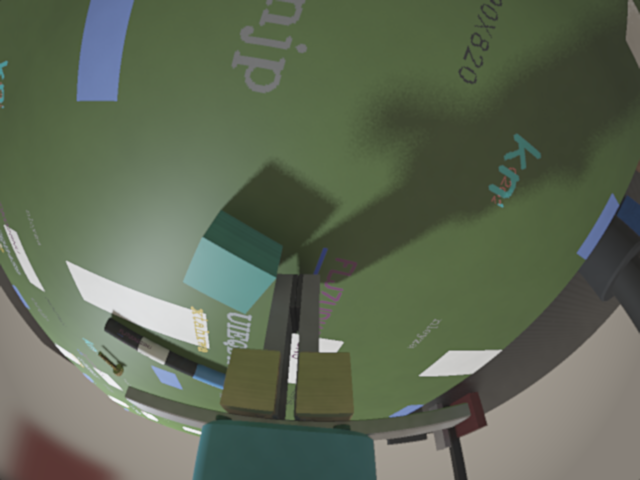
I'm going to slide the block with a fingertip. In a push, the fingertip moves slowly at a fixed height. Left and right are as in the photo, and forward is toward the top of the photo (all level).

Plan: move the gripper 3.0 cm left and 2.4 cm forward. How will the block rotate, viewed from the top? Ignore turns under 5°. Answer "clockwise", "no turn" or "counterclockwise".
counterclockwise
